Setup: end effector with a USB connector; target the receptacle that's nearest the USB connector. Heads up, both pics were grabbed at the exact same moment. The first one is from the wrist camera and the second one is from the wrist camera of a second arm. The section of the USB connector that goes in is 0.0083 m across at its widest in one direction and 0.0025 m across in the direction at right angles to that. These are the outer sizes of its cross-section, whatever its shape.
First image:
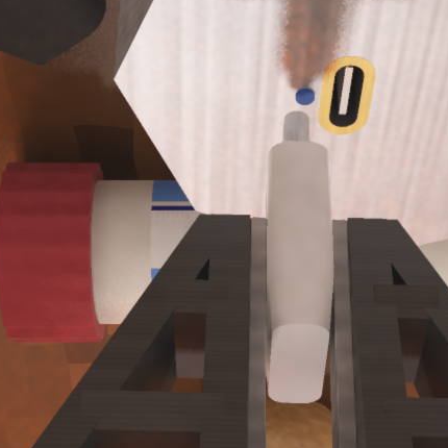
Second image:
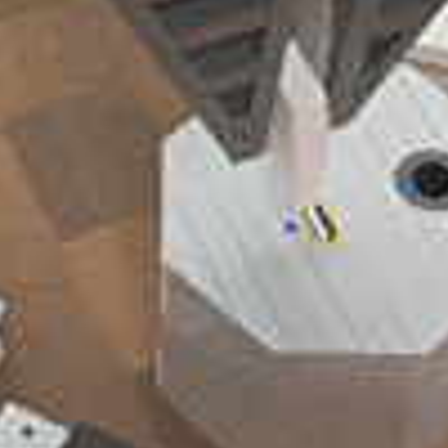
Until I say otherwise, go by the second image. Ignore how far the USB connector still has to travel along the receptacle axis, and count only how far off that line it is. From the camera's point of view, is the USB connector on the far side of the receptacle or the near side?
The near side
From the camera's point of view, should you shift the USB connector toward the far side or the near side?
The far side
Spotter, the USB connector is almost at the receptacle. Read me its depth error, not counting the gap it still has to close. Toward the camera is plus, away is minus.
+3 mm
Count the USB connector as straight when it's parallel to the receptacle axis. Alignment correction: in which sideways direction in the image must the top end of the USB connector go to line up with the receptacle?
Right
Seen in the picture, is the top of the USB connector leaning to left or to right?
left
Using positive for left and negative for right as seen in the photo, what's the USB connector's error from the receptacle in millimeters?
+5 mm
